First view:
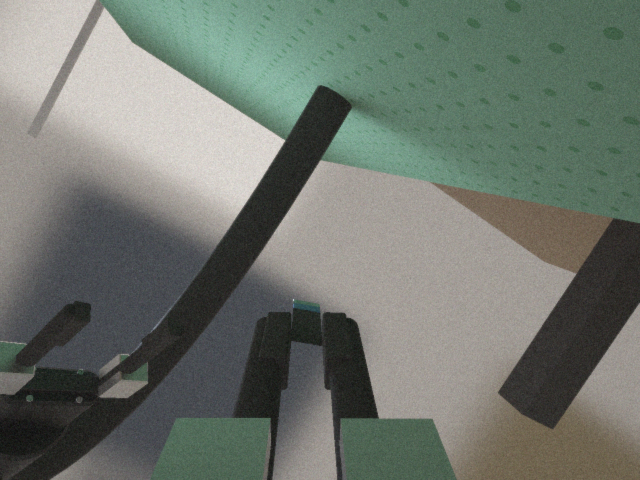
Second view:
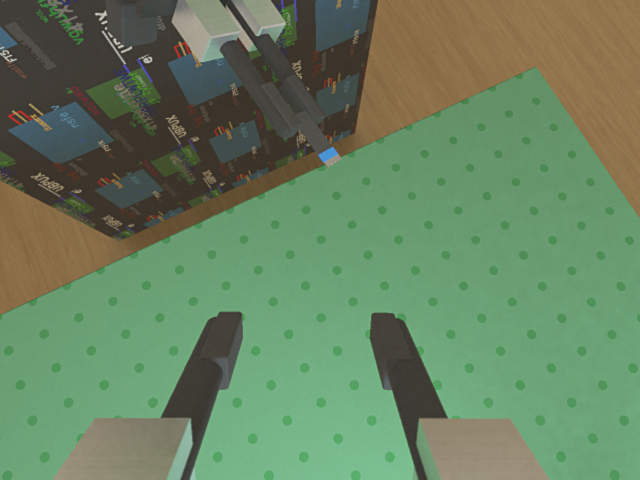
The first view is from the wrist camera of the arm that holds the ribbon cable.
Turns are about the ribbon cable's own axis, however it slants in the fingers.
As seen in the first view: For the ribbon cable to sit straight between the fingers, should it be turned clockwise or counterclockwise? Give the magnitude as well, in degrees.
counterclockwise, 11 degrees

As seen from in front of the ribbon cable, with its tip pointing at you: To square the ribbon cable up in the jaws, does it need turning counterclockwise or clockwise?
clockwise

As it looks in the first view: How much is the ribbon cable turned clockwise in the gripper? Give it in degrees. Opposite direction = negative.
11

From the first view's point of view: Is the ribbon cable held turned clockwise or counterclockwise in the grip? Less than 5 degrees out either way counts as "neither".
clockwise
